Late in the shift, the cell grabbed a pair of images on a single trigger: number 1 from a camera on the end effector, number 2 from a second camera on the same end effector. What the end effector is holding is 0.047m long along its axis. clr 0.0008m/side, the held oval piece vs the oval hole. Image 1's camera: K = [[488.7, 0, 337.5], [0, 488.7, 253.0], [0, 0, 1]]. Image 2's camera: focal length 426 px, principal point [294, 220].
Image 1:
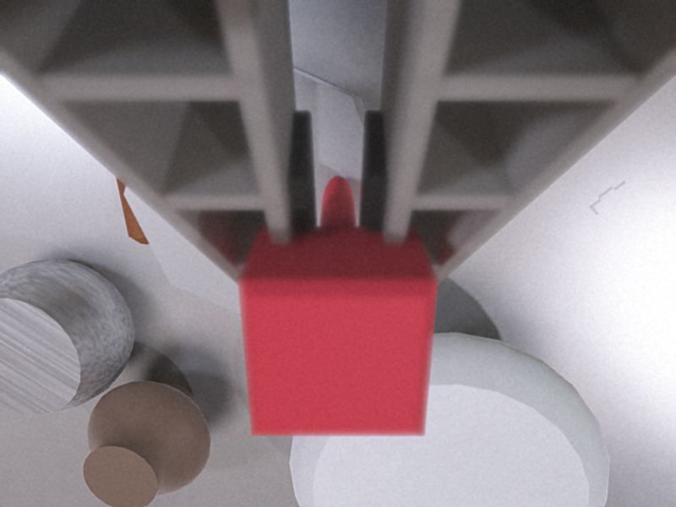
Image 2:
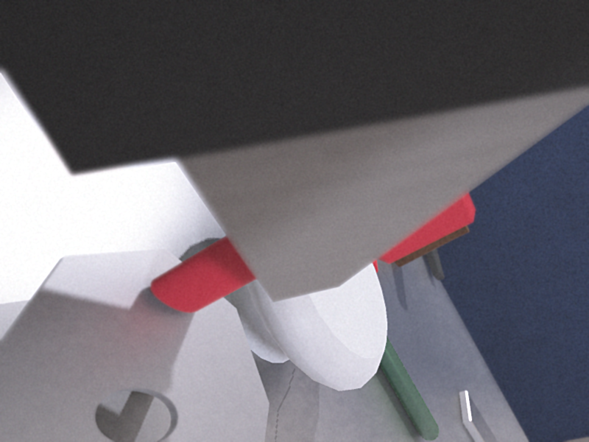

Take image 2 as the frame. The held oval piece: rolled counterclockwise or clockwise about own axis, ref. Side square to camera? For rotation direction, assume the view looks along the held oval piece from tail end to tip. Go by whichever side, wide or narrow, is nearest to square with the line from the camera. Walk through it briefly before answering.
Across its tip, its midline runs from [172, 286] to [174, 308]
Square to the camera, that would run from [167, 286] to [179, 307]
So it's rolled about 36° clockwise
Final answer: Clockwise

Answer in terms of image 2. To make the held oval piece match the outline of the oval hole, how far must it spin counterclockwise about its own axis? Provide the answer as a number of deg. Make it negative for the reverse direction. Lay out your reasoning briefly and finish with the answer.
Across its tip, its midline runs from [172, 286] to [174, 308]
Matched to the oval hole, that would run from [172, 286] to [174, 308]
So it's rolled about 0°
Final answer: 0

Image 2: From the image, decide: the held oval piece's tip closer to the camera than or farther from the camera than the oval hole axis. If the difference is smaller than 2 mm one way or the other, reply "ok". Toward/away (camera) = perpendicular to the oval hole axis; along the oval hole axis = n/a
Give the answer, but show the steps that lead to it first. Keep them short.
Image 2: tip at [173, 297], oval hole at [140, 416]
Image 1: tip at [337, 207], oval hole at [236, 174]
Let g be the gap along the axis, d the offset away from image 2's camera, and s the offset downward in image 2
s ≈ -13.9 mm
In image 2 it looks 8.3 mm out along the axis: 0.62 g + 0.77 d + 0.13 s = 8.3
In image 1 it looks 12.4 mm across the axis (down is positive): 1.0 d + 0.02 s = 12.4
Solving: g = 0.6 mm, d = 12.7 mm
Final answer: Farther

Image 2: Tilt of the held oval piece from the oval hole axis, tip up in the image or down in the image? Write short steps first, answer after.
Tip at [173, 297]
10 mm back along its center line: [221, 270]
If it were straight, that would be at [218, 275]
The difference has a component of 4.2 px up in the image
At about 6.43 px/mm, that's 4.2 / 6.43 = 0.7 mm
Its tail end leans asin(0.7 / 10) = 4° that way, so its tip points down in the image
Final answer: Down

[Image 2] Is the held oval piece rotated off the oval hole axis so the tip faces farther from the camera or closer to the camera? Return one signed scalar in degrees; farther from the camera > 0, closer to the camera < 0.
-7
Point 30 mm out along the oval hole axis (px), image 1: [155, 211]
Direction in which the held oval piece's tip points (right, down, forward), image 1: [0.00, -0.38, 0.92]
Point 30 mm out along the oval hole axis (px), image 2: [330, 351]
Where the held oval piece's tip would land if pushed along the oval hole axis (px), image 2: [171, 298]
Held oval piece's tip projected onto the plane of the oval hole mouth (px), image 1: [338, 206]

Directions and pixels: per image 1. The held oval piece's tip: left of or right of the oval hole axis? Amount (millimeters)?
18.0 mm right

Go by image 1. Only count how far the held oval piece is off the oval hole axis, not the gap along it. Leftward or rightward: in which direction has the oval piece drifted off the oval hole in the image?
Rightward
